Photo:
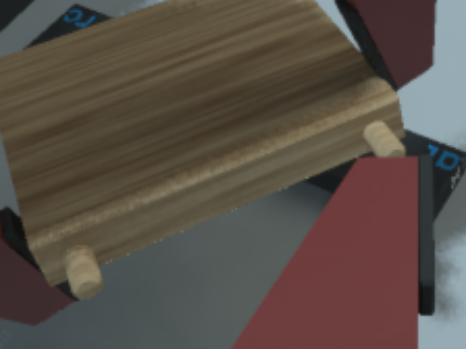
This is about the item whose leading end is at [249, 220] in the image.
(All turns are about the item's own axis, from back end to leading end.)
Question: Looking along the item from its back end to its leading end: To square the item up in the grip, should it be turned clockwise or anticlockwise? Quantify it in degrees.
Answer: 15° clockwise
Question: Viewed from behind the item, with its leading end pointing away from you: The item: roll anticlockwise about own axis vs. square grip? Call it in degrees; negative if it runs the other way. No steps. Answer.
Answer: 15
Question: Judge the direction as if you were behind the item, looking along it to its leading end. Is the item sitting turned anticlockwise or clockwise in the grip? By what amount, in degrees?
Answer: 15° anticlockwise
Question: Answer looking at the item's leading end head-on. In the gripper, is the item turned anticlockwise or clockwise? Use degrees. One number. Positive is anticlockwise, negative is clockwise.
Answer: -15
